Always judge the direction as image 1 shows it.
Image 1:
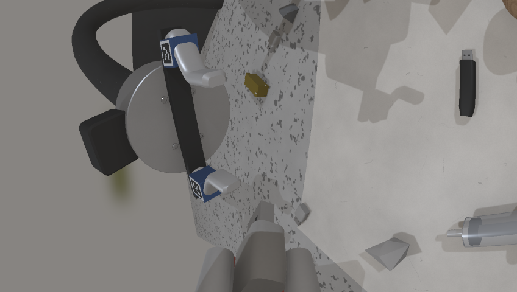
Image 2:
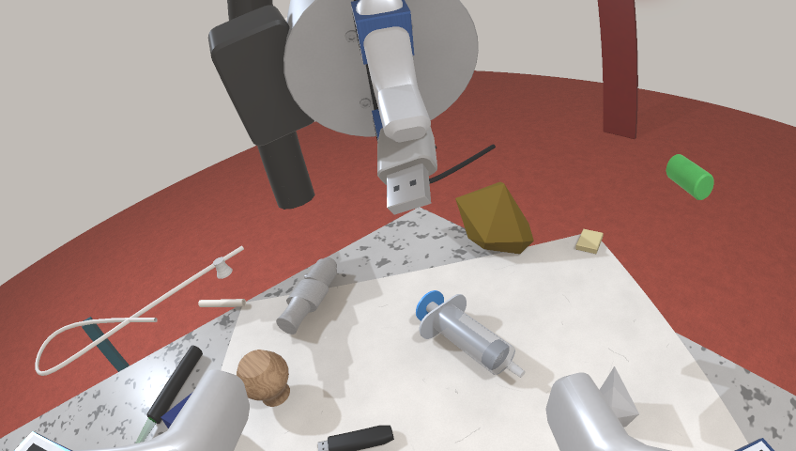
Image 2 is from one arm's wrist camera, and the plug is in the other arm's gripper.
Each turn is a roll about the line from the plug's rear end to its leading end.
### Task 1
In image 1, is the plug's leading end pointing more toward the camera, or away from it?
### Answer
Away

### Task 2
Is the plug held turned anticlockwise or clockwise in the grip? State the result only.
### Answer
Clockwise
